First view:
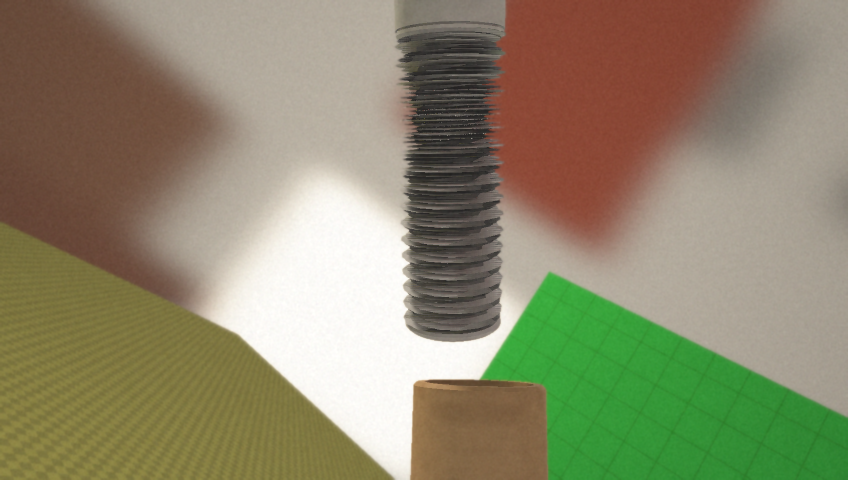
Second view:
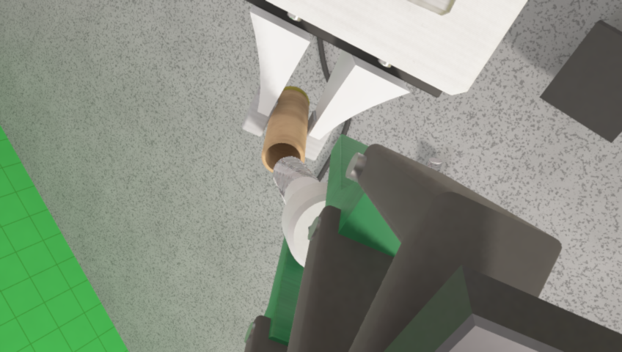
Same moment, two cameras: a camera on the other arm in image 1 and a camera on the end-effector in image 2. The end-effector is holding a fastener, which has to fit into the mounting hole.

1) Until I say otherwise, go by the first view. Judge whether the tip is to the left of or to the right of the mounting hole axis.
left
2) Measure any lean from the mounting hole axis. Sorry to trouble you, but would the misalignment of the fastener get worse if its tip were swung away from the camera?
Yes
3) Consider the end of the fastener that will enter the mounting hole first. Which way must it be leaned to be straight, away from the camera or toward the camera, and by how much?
Toward the camera, 25°
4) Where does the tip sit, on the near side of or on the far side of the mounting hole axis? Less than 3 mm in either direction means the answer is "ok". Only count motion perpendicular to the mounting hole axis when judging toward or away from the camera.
ok
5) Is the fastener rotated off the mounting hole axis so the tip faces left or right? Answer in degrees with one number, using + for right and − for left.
+1
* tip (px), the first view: [452, 323]
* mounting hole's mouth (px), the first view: [478, 382]
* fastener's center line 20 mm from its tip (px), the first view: [451, 155]
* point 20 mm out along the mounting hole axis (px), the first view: [479, 217]
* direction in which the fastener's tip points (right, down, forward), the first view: [0.02, 0.97, 0.23]
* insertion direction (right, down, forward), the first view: [-0.03, 0.98, -0.21]
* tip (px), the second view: [289, 172]
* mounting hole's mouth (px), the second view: [282, 158]
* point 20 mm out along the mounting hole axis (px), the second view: [277, 191]
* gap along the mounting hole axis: 6.8 mm
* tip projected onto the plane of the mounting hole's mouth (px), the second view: [290, 162]
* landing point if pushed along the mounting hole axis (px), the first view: [451, 381]
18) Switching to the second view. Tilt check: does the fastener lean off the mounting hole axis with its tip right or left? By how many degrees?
9° left
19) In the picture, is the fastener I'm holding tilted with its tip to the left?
Yes
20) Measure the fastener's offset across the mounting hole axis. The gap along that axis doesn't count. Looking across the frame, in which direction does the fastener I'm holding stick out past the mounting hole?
To the right.
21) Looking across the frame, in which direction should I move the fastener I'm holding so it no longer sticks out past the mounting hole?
To the left.
